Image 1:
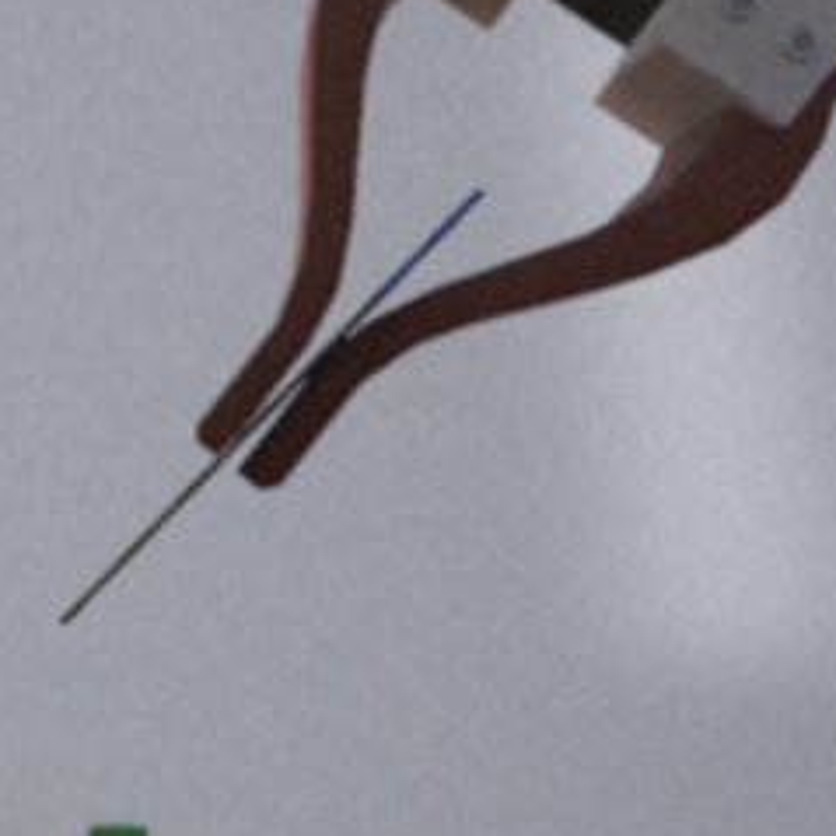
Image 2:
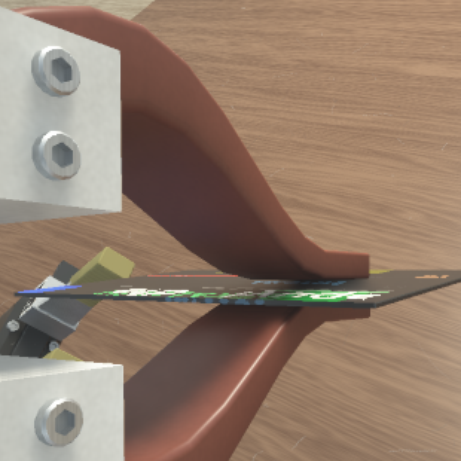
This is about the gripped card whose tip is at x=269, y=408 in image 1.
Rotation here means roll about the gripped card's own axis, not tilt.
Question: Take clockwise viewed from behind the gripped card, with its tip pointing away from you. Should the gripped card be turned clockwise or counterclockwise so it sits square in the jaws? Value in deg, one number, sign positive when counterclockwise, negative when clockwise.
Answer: -6

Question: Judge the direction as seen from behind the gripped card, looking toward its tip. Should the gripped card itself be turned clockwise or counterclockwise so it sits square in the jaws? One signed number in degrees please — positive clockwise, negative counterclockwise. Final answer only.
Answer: +6

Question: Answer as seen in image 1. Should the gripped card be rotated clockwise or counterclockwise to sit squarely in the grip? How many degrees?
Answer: counterclockwise, 6 degrees

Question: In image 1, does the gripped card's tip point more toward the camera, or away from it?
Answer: toward
